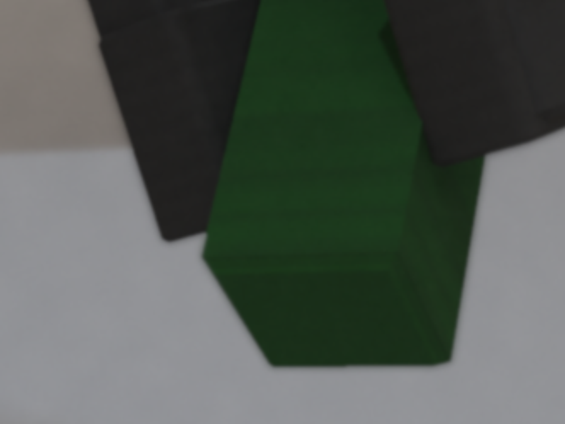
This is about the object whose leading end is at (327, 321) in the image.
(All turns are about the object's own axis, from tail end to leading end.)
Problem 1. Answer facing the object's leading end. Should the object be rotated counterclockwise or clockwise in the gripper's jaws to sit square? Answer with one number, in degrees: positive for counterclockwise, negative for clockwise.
20
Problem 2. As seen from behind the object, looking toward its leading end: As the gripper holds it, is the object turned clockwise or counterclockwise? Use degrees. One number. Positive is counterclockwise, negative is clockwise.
20
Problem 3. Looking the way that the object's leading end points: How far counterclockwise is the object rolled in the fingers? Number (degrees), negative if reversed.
20
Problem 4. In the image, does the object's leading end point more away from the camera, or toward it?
toward
